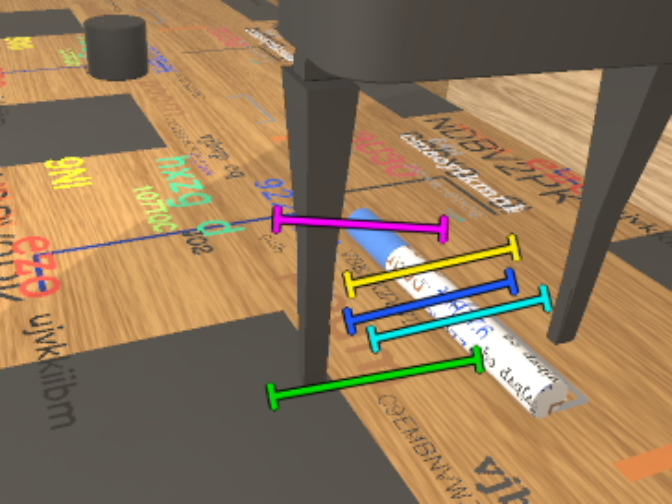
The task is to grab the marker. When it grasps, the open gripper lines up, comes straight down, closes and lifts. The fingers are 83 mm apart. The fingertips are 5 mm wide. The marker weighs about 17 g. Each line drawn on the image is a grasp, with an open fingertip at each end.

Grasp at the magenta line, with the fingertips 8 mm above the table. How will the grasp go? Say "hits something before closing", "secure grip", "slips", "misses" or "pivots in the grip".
slips
